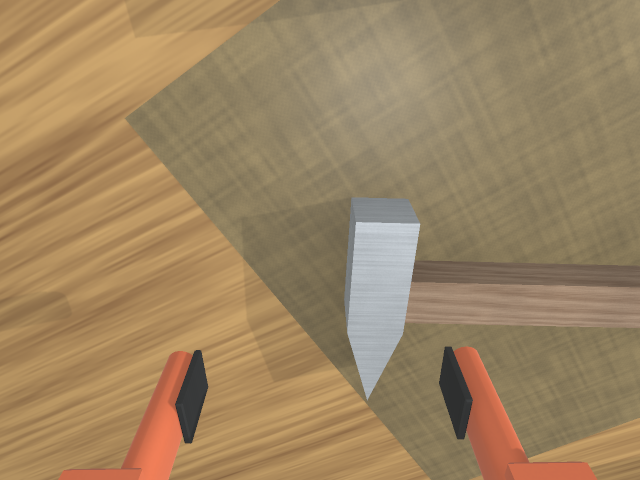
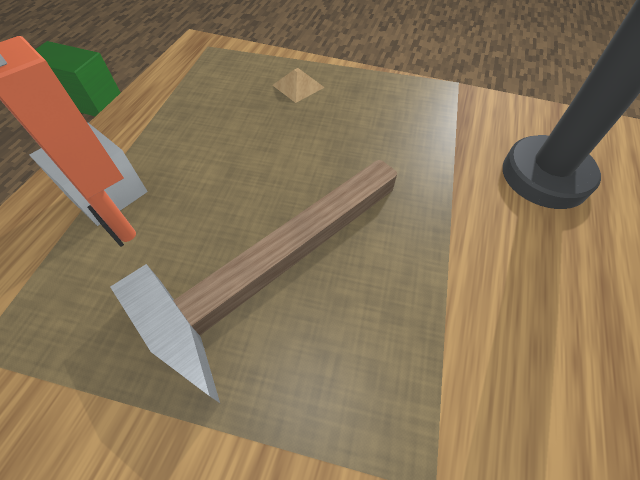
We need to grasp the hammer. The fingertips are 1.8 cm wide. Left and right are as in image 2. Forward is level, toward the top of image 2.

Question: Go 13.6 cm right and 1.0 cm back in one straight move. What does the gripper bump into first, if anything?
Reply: Nothing
